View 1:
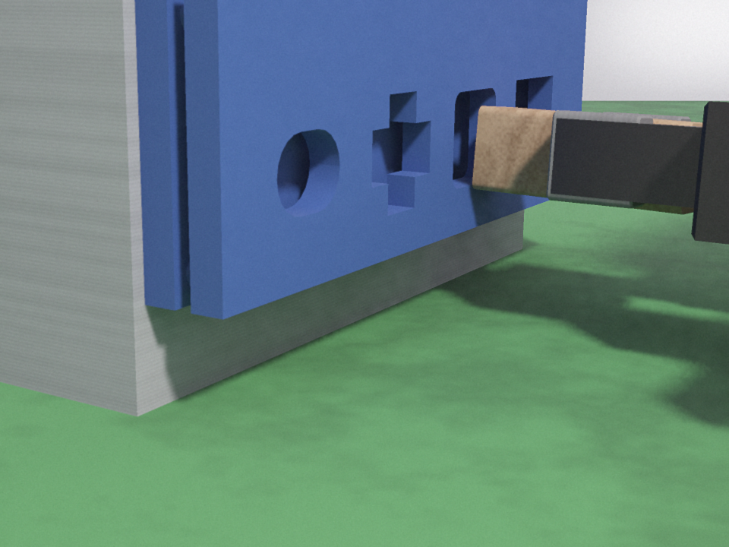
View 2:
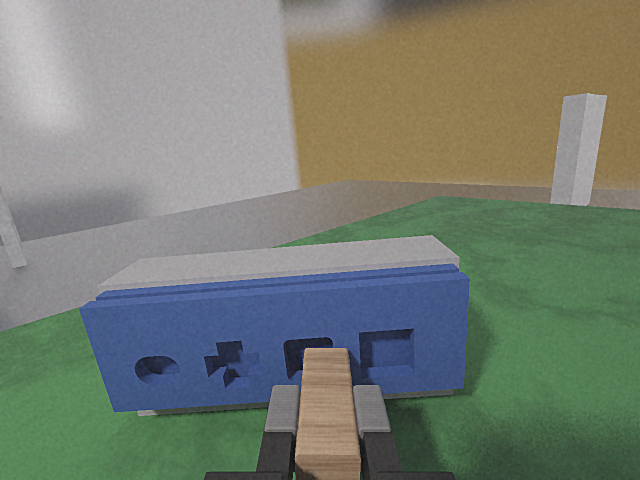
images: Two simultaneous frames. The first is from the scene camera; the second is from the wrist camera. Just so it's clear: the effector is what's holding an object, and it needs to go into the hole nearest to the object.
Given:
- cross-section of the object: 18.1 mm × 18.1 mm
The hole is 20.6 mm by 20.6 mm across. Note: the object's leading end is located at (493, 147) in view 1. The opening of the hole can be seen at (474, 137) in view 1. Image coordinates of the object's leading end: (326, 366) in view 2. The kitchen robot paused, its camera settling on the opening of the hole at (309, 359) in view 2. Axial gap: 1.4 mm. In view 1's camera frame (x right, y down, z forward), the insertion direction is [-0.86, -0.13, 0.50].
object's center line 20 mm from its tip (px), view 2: (326, 404)
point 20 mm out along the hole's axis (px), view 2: (307, 395)
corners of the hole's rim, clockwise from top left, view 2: (282, 340), (332, 336), (335, 378), (288, 381)

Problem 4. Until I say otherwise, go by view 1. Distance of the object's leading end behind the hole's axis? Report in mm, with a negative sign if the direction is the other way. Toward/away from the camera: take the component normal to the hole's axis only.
7.1
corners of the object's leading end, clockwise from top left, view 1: (479, 105), (513, 107), (506, 185), (471, 189)
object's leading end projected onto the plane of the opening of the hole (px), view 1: (487, 146)
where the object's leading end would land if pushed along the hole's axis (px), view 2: (326, 363)

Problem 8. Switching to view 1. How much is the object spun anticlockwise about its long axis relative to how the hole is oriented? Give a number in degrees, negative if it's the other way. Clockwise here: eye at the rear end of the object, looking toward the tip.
-5

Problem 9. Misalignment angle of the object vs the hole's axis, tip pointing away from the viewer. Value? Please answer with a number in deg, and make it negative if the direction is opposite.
1
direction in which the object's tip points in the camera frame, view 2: [0.01, -0.31, 0.95]
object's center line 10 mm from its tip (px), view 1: (534, 151)

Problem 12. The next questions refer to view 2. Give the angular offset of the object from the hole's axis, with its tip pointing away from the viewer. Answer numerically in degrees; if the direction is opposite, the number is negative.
-1

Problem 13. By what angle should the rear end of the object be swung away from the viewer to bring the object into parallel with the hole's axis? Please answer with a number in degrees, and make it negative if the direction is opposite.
-1
